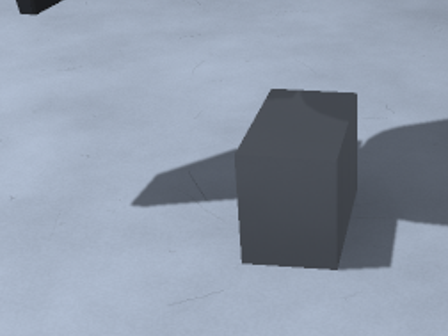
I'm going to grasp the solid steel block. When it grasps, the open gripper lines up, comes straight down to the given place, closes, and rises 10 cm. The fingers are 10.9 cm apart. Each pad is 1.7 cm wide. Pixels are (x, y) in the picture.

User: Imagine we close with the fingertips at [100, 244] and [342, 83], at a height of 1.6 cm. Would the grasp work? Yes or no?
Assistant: No
